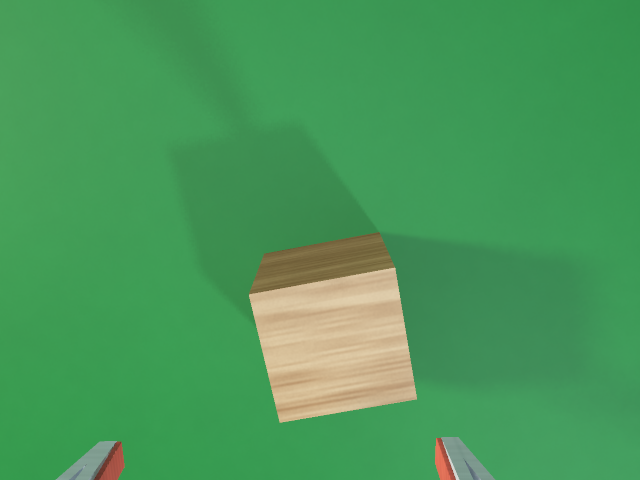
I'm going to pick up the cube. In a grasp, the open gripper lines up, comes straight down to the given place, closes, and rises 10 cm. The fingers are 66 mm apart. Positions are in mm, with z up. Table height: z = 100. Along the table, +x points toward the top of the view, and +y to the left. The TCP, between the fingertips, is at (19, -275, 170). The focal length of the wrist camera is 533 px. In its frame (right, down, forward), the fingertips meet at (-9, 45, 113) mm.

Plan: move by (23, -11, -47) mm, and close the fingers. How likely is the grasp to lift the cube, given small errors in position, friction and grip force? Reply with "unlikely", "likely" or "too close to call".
likely

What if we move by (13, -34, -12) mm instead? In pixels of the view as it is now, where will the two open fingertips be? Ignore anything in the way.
(285, 369) and (576, 365)
